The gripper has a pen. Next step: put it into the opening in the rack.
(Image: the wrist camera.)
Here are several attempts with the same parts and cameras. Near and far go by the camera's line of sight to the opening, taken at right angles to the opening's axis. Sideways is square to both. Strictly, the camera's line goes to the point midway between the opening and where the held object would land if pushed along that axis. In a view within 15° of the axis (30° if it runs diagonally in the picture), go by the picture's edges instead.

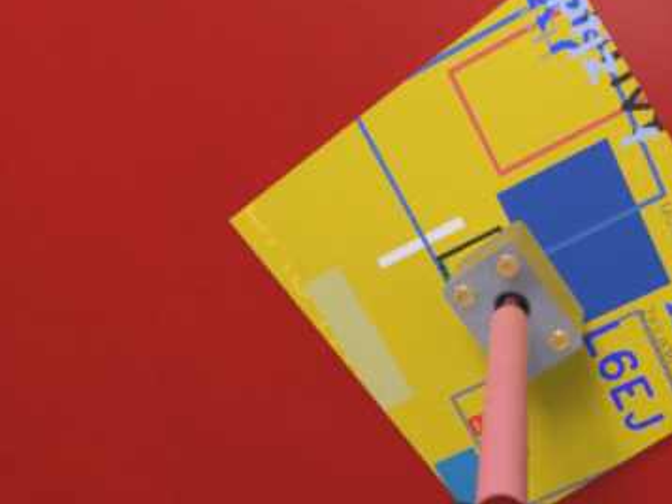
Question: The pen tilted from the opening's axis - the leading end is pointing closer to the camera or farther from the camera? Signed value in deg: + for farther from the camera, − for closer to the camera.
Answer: -4
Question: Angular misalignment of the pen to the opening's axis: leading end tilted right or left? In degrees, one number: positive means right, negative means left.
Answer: -5
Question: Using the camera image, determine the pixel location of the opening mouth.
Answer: [511, 310]

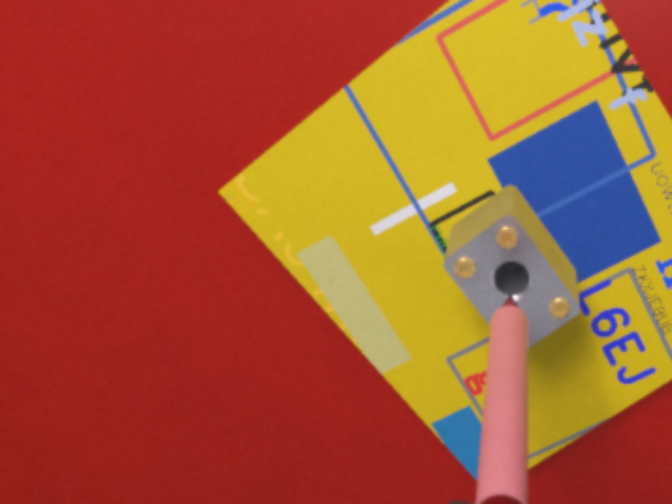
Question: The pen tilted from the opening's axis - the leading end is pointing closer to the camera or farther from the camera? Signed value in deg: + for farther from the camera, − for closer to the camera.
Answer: 0
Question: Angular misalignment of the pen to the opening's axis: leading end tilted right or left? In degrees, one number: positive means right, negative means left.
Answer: 0
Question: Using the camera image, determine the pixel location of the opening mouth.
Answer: [511, 279]

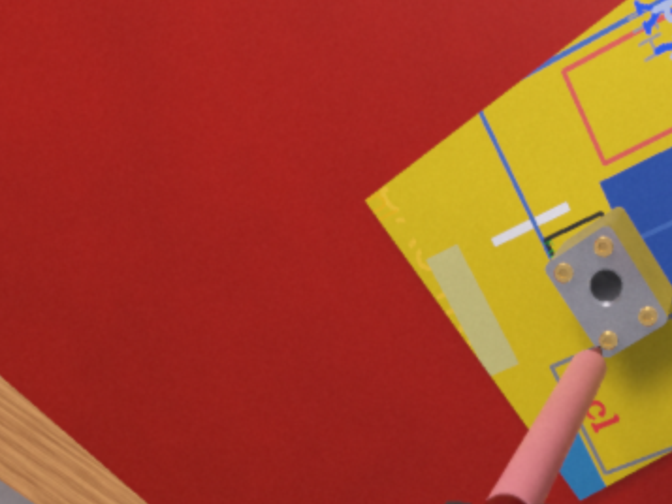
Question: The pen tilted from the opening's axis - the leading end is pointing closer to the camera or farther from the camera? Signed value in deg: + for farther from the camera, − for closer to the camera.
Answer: 1
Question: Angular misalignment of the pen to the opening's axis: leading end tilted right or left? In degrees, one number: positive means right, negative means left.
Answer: 1
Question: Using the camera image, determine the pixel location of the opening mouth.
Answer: [605, 286]

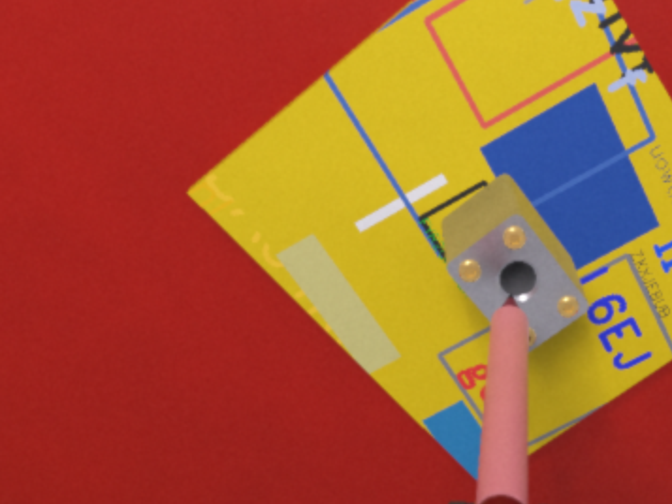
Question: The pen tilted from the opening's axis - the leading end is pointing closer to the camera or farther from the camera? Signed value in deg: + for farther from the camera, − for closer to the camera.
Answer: 6
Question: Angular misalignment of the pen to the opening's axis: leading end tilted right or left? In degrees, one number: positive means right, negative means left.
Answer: 6
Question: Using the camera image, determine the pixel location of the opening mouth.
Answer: [518, 280]

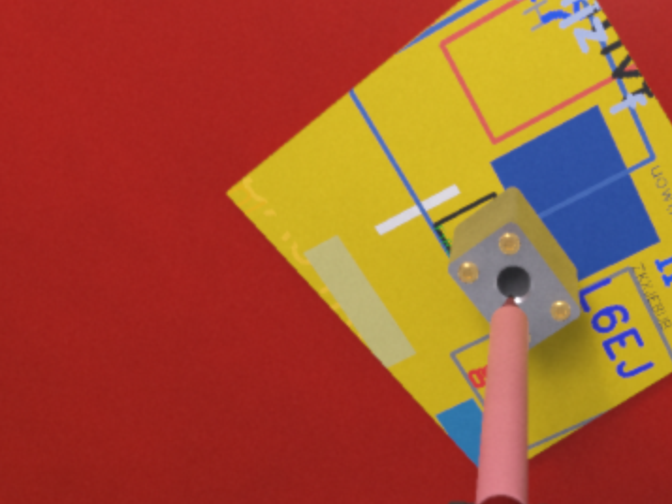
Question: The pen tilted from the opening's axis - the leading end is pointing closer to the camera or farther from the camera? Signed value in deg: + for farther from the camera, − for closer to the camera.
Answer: 3
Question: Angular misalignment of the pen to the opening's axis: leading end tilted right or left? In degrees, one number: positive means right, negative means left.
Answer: 0
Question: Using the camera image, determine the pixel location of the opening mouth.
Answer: [513, 284]

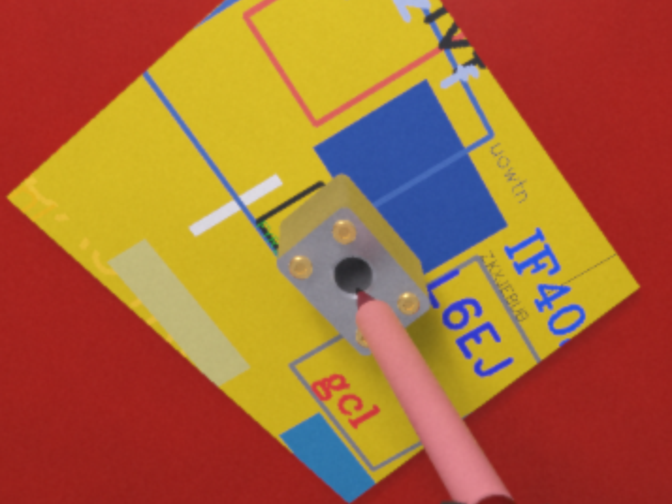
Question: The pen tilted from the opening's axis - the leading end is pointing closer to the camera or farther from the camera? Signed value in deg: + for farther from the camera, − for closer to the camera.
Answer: -1
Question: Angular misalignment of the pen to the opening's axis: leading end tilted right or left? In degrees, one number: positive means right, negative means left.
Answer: -11
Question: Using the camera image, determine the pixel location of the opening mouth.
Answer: [353, 277]

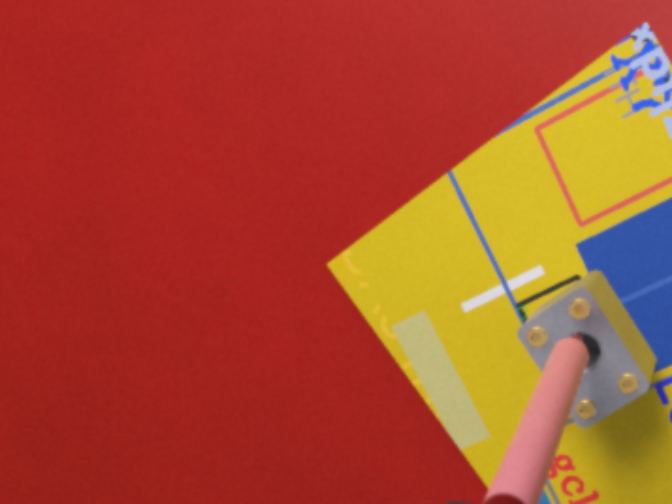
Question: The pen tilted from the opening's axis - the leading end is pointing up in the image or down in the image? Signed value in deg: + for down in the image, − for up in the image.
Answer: -5
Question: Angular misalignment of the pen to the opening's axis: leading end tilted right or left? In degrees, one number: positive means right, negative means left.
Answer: -1
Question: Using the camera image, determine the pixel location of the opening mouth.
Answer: [582, 352]

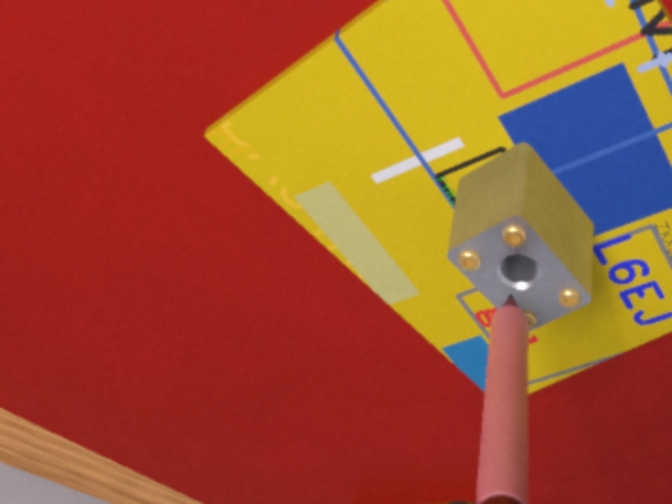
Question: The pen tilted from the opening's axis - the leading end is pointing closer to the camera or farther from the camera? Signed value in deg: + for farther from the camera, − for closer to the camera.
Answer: 22
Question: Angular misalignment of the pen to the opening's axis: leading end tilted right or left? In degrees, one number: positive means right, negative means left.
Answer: -1
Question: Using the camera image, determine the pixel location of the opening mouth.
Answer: [519, 271]
